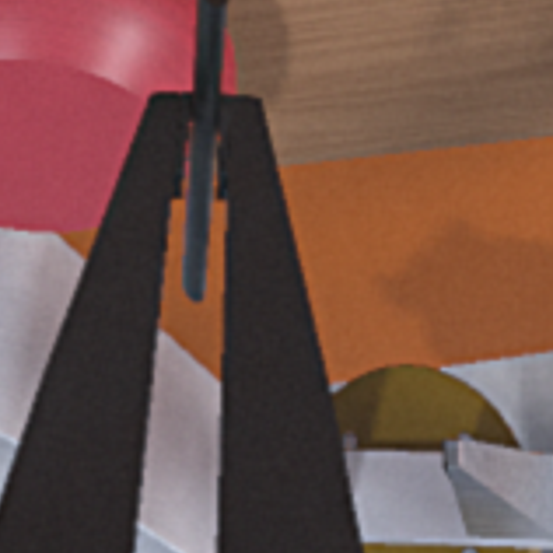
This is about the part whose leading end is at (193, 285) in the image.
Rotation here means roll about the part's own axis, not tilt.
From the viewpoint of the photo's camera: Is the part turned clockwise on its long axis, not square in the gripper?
No
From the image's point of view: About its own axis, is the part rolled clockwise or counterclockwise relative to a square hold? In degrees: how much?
Counterclockwise, 20°
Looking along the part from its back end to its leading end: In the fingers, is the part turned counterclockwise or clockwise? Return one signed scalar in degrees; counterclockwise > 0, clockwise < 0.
20
